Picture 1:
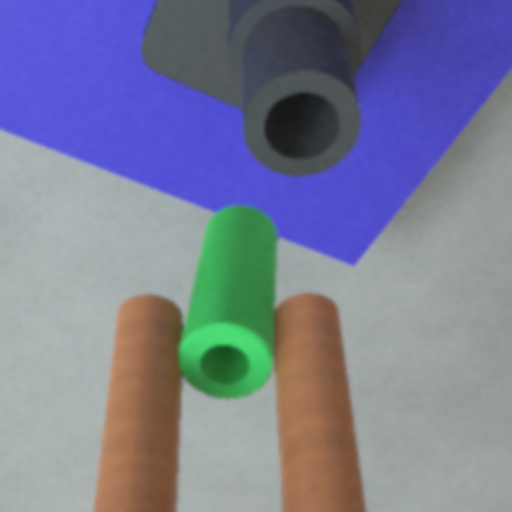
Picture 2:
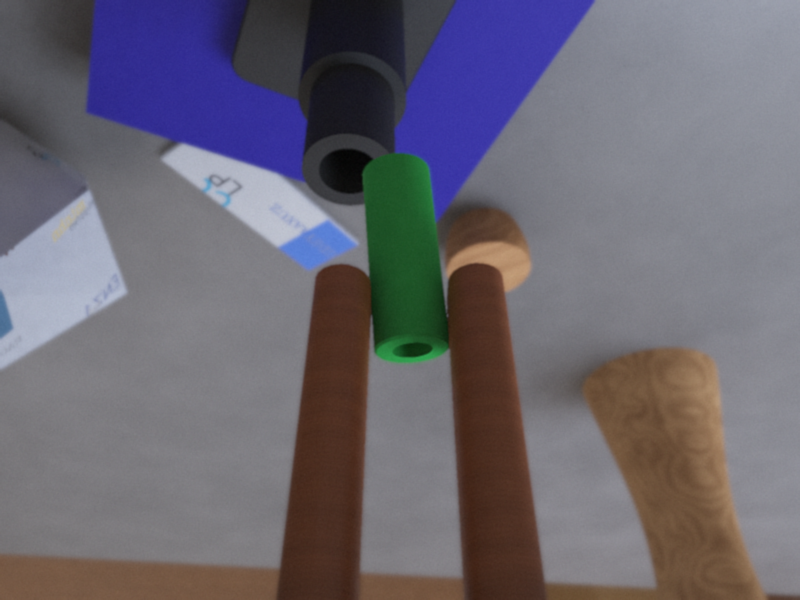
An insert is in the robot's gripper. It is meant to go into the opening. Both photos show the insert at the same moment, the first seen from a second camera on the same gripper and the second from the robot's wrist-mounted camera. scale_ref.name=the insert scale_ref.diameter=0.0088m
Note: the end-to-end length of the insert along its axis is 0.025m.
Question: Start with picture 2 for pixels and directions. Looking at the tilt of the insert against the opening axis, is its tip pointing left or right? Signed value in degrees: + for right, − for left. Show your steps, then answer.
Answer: Tip at (396, 174)
20 mm back along its center line: (409, 313)
If it were straight, that would be at (397, 295)
The difference has a component of 13.0 px right
At about 8.73 px/mm, that's 13.0 / 8.73 = 1.5 mm
Its back end leans asin(1.5 / 20) = 4° that way, so its tip points left
Answer: -4

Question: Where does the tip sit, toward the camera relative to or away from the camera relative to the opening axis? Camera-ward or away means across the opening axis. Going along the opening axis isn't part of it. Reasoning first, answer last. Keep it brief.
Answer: Picture 2: tip at (396, 174), opening at (348, 172)
Picture 1: tip at (240, 238), opening at (301, 127)
Let g be the gap along the axis, d the offset away from picture 2's camera, and s the offset to the right in picture 2
s ≈ 6.6 mm
In picture 2 it looks -0.1 mm out along the axis: 0.66 g + 0.75 d - 0.04 s = -0.1
In picture 1 it looks 11.7 mm out along the axis: 0.52 g - 0.83 d - 0.19 s = 11.7
Solving: g = 10.5 mm, d = -9.0 mm
Answer: Toward

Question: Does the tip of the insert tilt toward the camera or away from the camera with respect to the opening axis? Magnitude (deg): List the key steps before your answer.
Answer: If it were straight, the insert would be seen about 42° from end-on
It's seen about 53° from end-on
Its back end leans 53 - 42 = 11° away from the camera, so its tip points toward the camera
Answer: 11° toward
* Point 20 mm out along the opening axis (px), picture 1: (312, 232)
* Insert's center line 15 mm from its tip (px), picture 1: (232, 307)
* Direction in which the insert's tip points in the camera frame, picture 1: [0.08, -0.57, 0.82]
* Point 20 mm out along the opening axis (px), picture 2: (343, 273)
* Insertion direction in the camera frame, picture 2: [-0.02, -0.79, 0.61]
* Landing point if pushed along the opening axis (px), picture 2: (395, 124)
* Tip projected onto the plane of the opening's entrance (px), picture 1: (240, 186)
